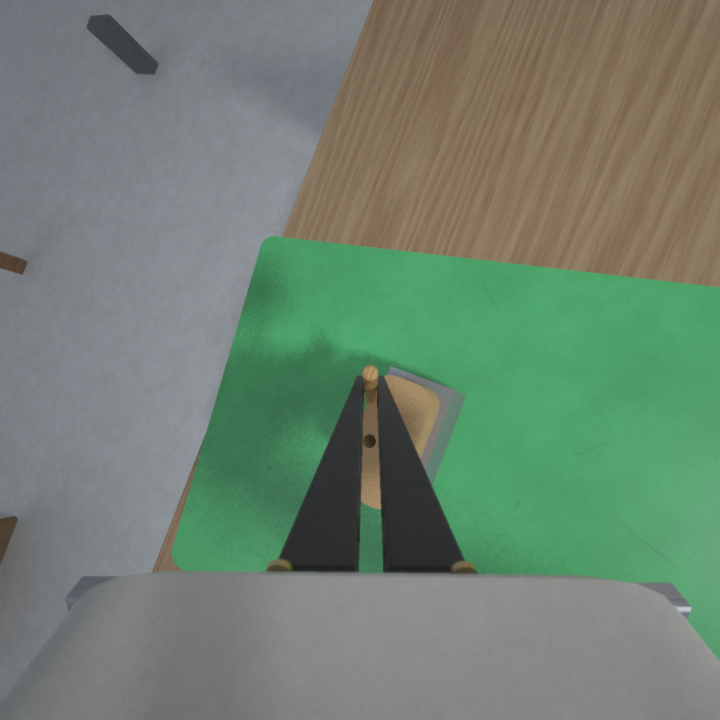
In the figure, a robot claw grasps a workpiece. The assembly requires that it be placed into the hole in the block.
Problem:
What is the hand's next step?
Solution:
Tilt the workpiece's rear end 7° down in the image and 21° farther from the camera, pivoting on its tip. Shift the workpiece 24 mm down in the image and 1 mm farther from the camera. Then push it straight in.
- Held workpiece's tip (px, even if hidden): (370, 398)
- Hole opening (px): (369, 441)
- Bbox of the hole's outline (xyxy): [363, 434, 375, 448]
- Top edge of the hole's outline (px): (369, 434)
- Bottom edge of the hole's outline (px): (369, 448)
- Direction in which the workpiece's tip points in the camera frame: [0.03, 0.27, 0.96]
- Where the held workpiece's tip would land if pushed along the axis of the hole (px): (371, 398)
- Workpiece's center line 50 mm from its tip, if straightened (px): (330, 391)
